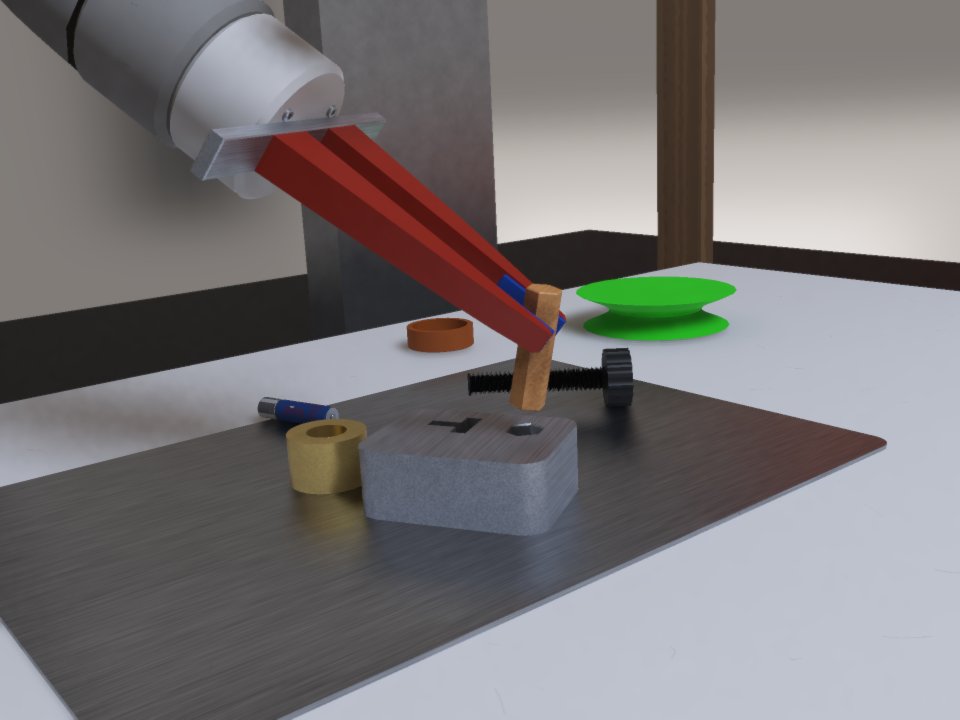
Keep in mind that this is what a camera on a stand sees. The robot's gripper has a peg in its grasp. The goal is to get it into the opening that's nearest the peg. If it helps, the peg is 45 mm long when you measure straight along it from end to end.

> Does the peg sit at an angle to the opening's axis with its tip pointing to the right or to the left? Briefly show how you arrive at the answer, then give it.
Tip at (526, 405)
30 mm back along its center line: (538, 329)
If it were straight, that would be at (523, 326)
The difference has a component of 14.2 px to the right
At about 2.73 px/mm, that's 14.2 / 2.73 = 5.2 mm
Its rear end leans asin(5.2 / 30) = 10° that way, so its tip points to the left
Final answer: left

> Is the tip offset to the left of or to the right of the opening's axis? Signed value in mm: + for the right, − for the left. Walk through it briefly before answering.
Tip at (526, 405), opening at (524, 429)
Gap along the axis ≈ 10.9 mm
Pushed straight in, it lands at (527, 432)
Its miss has a component of 3.4 px to the right
Scale that way ≈ 2.64 px/mm
Offset = 3.4 / 2.64 = 1.3 mm
Final answer: 1.3

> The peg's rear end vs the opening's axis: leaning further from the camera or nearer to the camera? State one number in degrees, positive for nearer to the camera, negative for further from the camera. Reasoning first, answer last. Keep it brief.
If it were straight, the peg would be seen about 73° from end-on
It's seen about 69° from end-on
Its rear end leans 73 - 69 = 4° nearer to the camera, so its tip points further from the camera
Final answer: 4

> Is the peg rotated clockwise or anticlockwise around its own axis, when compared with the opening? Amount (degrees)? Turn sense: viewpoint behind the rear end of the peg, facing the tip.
2° anticlockwise

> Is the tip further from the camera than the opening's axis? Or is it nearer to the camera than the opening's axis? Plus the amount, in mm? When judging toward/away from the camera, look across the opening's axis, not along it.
4.1 mm nearer

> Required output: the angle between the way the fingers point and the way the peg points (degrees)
63

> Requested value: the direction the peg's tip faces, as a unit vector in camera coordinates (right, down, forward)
[-0.12, 0.94, 0.32]
